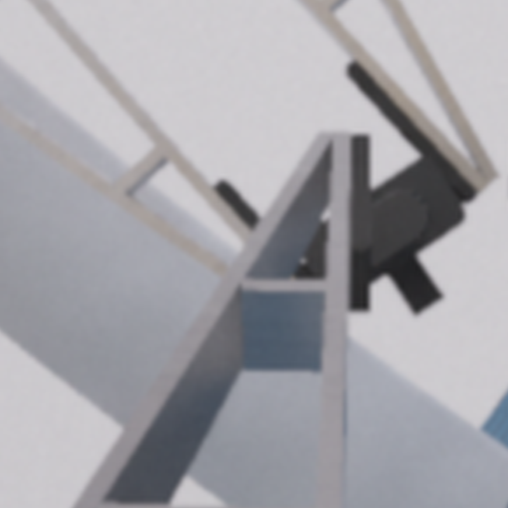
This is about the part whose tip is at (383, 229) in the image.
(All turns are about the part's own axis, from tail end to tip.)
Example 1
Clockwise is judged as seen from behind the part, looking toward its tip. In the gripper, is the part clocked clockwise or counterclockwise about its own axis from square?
Counterclockwise

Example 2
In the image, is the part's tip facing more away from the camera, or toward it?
Toward

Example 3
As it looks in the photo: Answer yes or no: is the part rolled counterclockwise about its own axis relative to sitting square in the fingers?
No

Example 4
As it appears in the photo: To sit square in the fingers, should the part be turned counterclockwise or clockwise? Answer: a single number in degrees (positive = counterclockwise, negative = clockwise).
8.8

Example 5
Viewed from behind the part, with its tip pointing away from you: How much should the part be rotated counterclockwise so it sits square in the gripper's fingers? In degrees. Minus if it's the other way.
-8.8
